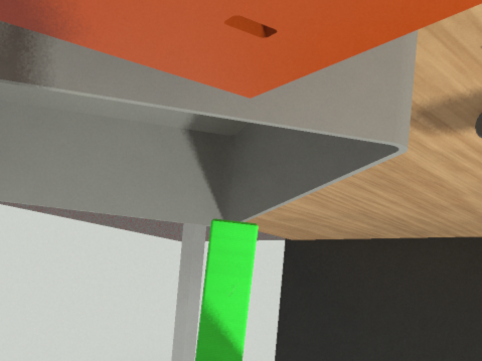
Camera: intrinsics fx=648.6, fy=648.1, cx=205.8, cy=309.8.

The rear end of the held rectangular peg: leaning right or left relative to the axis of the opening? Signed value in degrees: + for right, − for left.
-2

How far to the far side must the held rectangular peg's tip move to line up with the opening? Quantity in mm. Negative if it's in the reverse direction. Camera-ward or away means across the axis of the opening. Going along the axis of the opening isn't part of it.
0.1

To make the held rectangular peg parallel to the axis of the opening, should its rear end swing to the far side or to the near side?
near side

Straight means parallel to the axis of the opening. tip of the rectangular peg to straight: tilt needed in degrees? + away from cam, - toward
+3°

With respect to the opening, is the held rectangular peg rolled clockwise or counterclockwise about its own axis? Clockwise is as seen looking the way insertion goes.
counterclockwise

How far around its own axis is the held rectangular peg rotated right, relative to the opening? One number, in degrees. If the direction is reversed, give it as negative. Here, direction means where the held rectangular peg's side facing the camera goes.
-32

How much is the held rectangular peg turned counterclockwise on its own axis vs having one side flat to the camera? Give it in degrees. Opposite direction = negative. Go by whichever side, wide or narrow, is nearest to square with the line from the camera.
-2

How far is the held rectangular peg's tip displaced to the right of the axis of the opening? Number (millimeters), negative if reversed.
0.2
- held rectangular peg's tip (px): (234, 221)
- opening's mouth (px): (250, 27)
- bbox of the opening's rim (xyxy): [221, 14, 279, 39]
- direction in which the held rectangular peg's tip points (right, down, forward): [0.11, -0.99, -0.04]
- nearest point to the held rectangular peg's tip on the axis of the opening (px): (233, 221)
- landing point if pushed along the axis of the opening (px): (251, 26)
